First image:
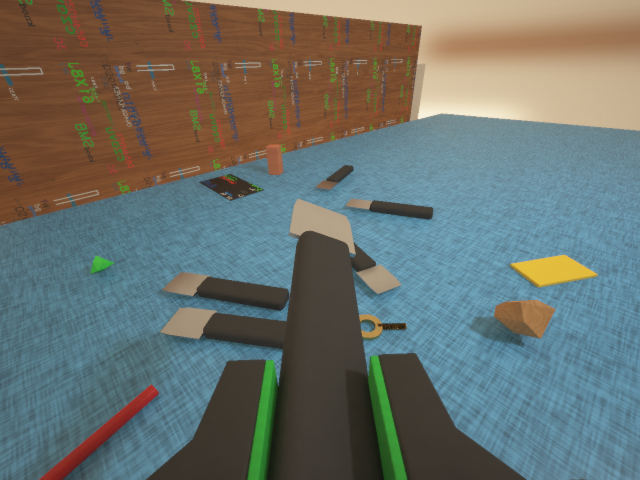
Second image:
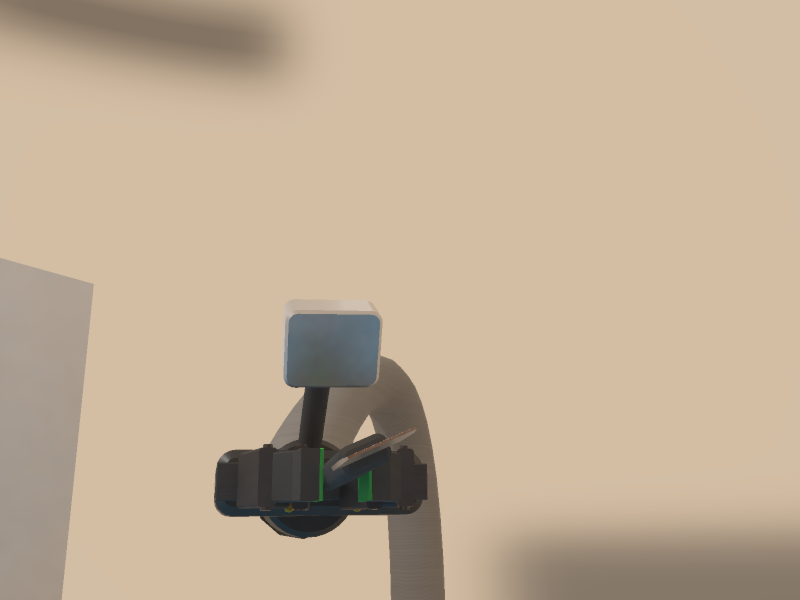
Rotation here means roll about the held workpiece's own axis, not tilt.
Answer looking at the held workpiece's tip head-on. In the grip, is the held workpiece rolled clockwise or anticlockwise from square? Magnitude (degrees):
anticlockwise, 24 degrees
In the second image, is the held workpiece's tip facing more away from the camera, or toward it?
toward
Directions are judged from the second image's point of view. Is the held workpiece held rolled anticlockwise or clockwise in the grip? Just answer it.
anticlockwise
